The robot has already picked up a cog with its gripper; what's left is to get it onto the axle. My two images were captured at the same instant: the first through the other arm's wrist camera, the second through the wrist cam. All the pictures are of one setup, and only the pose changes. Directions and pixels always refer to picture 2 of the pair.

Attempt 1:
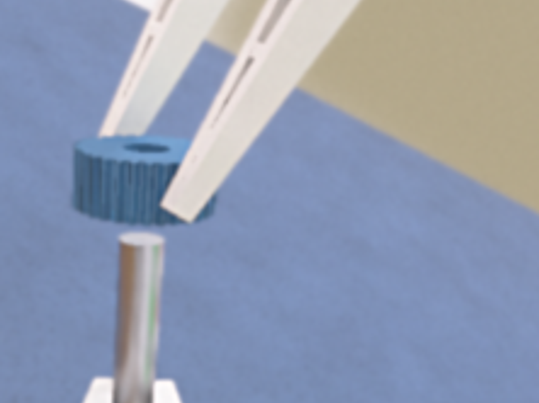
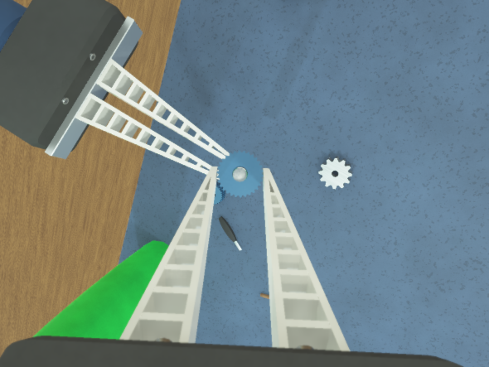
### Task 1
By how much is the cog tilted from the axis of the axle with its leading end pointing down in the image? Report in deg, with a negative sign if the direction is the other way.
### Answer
0.3
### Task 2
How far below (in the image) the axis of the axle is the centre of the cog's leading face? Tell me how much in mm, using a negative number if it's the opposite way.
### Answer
0.1
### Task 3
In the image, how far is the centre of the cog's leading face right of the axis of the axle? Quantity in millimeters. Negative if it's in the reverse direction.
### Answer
0.1

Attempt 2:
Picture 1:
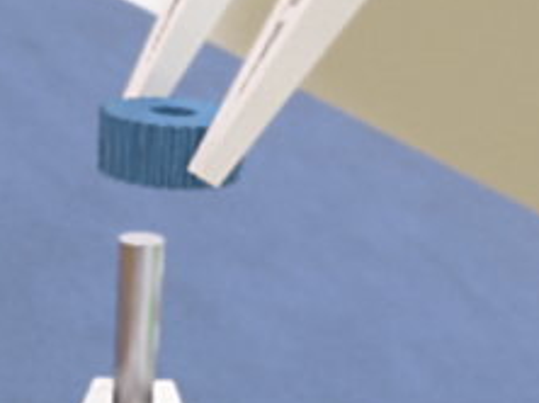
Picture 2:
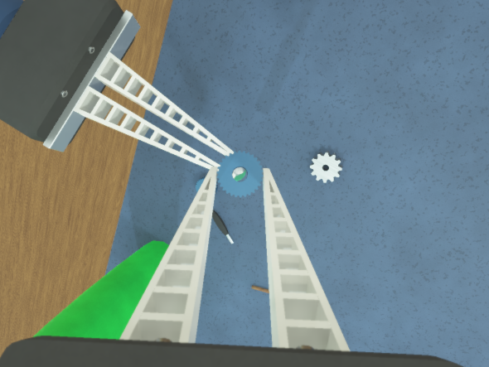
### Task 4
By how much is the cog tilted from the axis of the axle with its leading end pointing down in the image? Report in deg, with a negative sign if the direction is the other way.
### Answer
0.6
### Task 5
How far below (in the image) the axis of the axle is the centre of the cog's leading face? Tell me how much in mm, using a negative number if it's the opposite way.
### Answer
4.7
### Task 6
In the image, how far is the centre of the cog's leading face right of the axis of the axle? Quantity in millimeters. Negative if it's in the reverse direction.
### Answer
0.0

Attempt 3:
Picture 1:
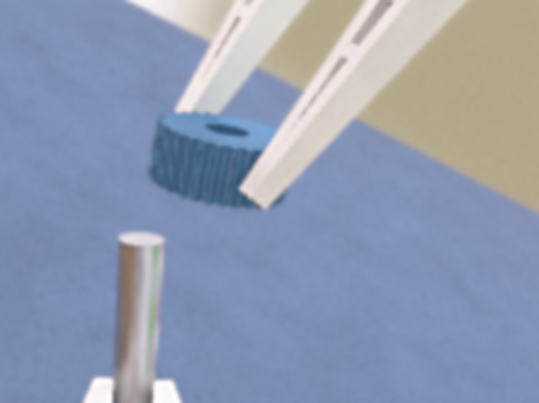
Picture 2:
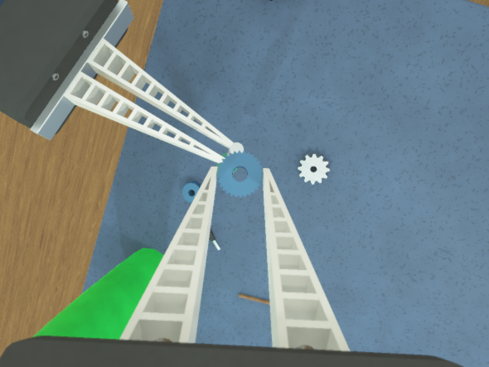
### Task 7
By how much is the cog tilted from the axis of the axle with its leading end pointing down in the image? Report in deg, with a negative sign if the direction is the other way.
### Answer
-3.5
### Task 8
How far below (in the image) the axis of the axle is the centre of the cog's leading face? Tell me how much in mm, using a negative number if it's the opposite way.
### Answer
15.9
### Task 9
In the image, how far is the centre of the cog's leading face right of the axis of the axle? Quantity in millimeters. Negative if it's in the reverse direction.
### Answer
1.0
